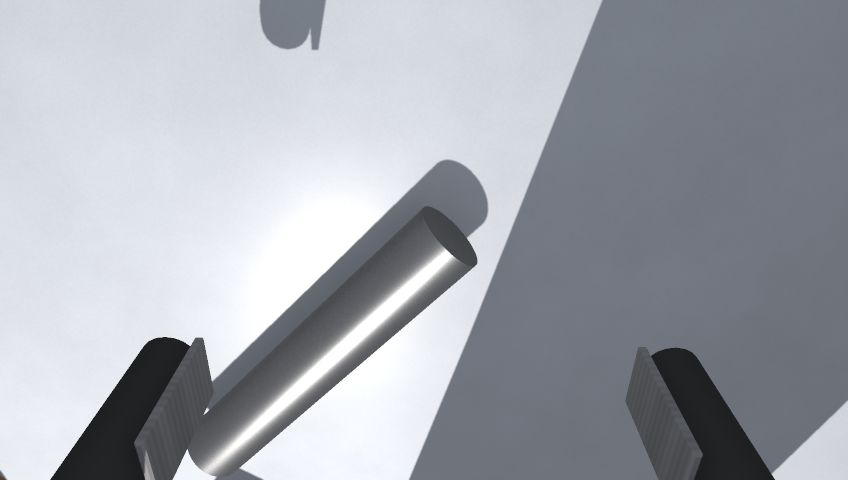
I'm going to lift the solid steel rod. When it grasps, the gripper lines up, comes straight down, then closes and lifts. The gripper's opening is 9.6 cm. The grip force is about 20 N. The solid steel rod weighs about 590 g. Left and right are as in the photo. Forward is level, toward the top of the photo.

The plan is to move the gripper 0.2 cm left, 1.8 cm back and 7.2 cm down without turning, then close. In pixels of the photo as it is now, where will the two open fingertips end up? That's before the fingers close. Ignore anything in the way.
(281, 270) and (553, 276)

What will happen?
It swings in the fingers, since they grip too far from its center of mass.
